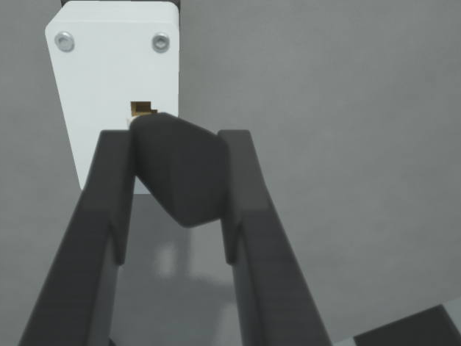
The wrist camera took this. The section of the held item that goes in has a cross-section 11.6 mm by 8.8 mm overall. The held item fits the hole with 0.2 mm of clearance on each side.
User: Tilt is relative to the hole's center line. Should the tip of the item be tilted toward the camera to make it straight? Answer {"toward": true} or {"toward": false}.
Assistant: {"toward": true}
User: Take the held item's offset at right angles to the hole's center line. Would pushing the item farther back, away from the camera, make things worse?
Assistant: No
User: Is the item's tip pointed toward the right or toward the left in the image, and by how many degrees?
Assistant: Toward the left, 18°
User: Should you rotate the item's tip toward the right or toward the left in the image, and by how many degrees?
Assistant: Toward the right, 18°
